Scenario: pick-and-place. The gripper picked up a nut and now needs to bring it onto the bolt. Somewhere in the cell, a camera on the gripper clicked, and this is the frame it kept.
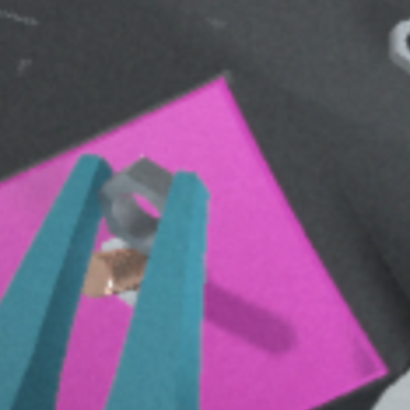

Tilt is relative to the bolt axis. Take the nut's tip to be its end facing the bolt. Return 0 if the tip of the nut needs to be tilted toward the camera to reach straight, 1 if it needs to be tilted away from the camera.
1

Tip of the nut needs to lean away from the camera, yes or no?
Yes

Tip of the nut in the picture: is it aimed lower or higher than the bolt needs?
higher

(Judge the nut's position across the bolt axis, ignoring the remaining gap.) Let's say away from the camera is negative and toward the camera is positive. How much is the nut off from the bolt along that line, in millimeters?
+13 mm

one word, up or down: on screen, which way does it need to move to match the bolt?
down

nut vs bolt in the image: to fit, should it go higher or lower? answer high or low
low

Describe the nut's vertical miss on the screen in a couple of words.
Too far up
